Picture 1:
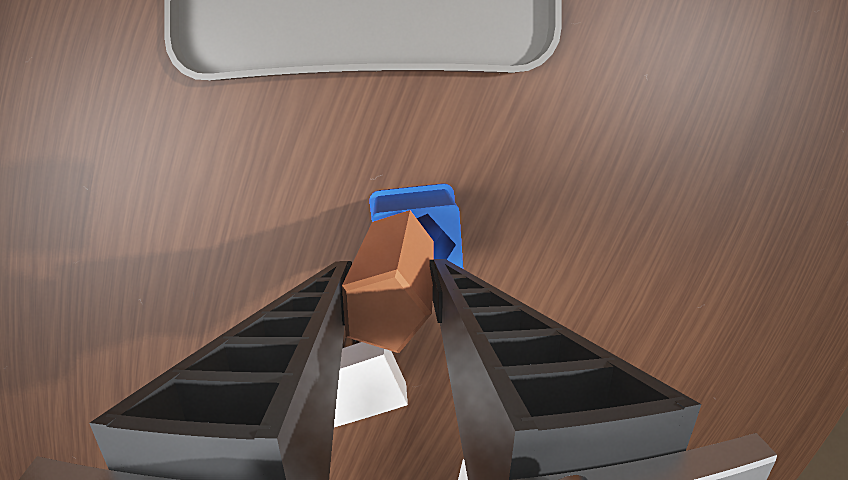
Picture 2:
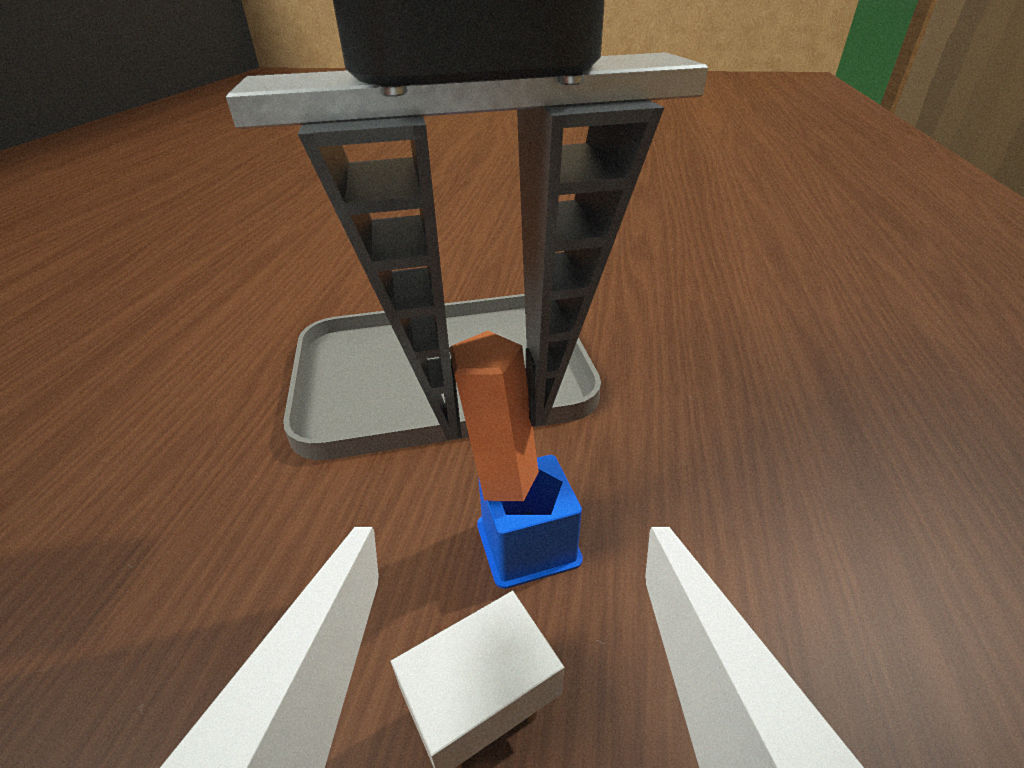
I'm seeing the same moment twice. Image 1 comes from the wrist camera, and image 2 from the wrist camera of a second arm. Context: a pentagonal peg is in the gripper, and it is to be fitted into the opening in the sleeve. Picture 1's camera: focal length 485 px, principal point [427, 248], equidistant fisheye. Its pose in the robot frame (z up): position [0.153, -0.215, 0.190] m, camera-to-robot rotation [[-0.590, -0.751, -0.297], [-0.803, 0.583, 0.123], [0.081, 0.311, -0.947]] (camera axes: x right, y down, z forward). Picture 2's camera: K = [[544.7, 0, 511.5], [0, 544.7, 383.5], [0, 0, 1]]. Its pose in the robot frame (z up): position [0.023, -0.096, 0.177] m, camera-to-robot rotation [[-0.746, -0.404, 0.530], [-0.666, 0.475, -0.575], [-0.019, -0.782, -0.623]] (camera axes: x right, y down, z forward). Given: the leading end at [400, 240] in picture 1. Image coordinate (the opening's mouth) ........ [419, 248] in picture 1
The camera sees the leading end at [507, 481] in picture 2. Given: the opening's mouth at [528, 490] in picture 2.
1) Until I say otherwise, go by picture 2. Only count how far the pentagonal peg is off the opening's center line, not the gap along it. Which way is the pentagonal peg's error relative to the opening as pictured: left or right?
Left

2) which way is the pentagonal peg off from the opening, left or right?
left

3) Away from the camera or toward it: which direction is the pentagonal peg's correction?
Toward the camera.

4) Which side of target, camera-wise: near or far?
Far.

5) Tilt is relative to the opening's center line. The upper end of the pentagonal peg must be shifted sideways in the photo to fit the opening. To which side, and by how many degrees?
Right, 6°

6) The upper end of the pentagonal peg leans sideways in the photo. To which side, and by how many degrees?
Left, 6°

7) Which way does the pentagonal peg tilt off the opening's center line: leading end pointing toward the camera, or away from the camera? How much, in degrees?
Away, 1°

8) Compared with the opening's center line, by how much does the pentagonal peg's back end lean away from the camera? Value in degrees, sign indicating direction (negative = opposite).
-1

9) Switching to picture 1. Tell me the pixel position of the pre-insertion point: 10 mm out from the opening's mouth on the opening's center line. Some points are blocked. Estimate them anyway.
[421, 258]

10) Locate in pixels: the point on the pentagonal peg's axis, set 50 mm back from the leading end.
[385, 301]

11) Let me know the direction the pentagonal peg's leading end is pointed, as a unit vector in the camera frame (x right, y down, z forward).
[0.02, -0.32, 0.95]

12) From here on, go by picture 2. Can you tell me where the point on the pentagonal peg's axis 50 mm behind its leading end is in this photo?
[486, 370]

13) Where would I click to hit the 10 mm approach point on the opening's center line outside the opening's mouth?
[528, 470]

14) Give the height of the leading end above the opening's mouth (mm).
1.9 mm

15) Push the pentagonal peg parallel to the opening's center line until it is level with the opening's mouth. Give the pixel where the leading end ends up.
[507, 485]

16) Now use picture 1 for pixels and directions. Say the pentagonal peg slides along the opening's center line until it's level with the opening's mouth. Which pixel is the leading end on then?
[400, 238]

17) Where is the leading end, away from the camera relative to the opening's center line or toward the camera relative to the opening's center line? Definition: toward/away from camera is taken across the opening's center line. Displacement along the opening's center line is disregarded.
Toward

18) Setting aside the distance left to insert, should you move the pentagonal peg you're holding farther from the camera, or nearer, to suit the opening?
Farther

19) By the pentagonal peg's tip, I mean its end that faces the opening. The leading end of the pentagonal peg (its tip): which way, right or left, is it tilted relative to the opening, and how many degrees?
Right, 6°
